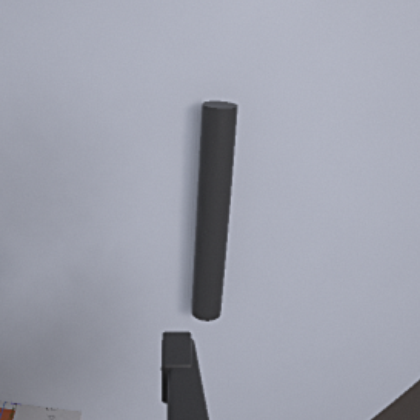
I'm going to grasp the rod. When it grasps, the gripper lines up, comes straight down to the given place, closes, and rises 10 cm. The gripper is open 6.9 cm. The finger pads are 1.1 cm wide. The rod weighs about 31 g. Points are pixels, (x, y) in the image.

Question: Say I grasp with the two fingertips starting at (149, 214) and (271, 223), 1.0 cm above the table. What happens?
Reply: It's held firmly, and lifts cleanly.
